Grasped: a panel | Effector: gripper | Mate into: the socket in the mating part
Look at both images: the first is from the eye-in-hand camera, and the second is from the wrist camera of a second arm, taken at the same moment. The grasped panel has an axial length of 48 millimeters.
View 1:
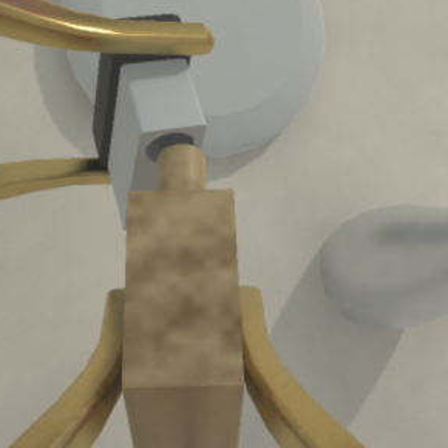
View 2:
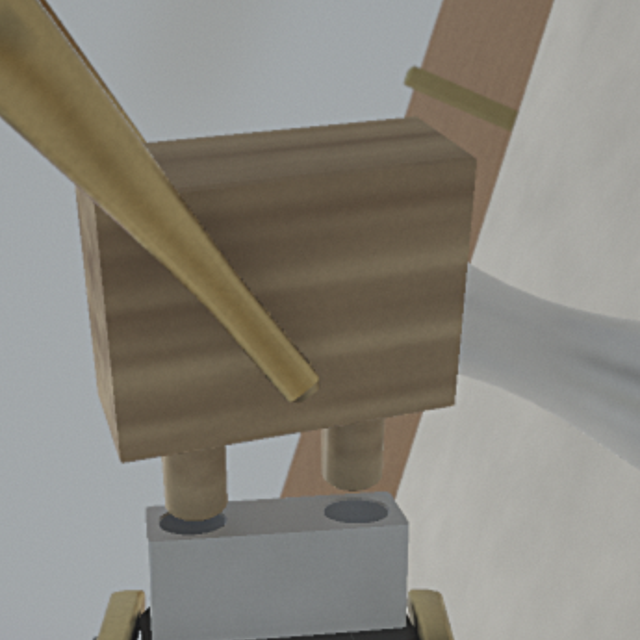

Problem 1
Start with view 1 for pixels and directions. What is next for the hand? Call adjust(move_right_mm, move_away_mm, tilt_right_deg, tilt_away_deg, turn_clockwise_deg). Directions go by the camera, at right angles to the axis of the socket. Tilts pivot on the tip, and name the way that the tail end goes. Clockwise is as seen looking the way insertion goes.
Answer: adjust(-3.3, -1.6, 13, 6, 9)
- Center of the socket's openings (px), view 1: (162, 181)
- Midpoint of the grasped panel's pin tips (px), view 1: (182, 190)
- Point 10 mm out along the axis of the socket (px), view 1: (174, 226)
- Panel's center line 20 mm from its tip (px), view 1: (183, 283)
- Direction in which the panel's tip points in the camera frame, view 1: [-0.02, -0.80, 0.60]
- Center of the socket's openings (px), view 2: (274, 515)
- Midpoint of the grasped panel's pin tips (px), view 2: (275, 490)
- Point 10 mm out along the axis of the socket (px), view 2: (274, 446)
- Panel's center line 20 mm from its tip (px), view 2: (274, 365)
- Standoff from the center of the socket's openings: 2.2 mm
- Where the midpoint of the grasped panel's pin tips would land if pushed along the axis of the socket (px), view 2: (275, 505)
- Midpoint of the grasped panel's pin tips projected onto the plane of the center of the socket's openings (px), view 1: (179, 180)
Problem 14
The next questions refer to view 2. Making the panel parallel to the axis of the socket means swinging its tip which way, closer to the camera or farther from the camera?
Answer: Closer
